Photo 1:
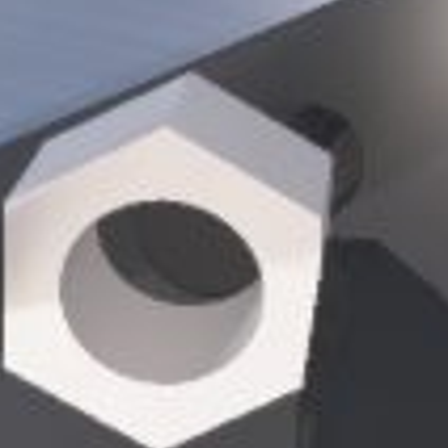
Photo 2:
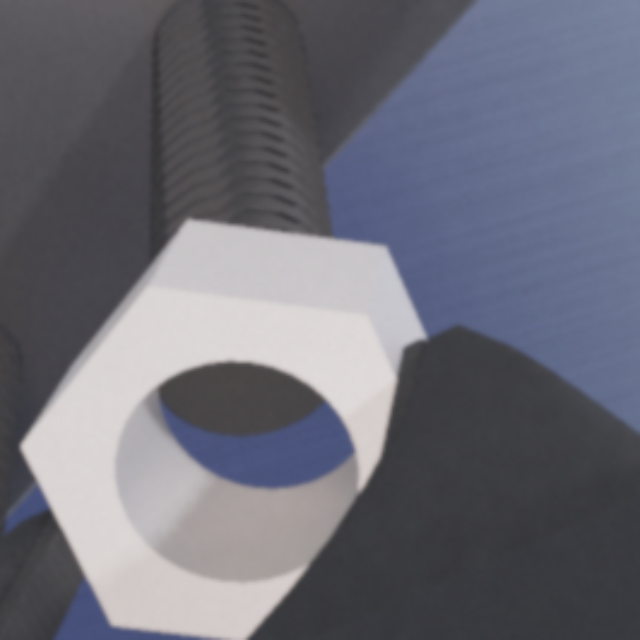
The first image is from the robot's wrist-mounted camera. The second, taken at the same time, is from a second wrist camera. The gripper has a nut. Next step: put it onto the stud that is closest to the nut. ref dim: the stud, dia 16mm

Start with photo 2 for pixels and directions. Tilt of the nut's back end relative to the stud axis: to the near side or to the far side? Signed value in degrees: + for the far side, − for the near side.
-14
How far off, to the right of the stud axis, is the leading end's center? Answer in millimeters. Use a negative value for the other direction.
1
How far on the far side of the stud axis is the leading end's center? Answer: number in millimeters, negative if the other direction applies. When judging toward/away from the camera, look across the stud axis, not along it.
-1
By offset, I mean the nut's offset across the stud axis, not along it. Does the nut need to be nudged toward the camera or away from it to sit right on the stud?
Away from it
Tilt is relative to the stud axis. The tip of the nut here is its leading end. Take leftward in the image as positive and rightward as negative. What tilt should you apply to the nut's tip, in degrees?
11°
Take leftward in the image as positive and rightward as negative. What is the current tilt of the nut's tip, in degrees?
-11°
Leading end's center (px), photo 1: (188, 222)
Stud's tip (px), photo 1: (215, 216)
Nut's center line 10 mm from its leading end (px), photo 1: (169, 273)
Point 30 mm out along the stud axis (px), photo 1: (127, 269)
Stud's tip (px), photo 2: (249, 362)
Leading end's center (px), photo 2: (268, 389)
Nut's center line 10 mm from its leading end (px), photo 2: (246, 449)
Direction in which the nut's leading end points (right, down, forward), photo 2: [-0.03, -0.23, 0.97]
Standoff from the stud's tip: 4 mm
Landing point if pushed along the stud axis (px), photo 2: (265, 353)
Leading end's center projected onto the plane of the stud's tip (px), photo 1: (199, 216)
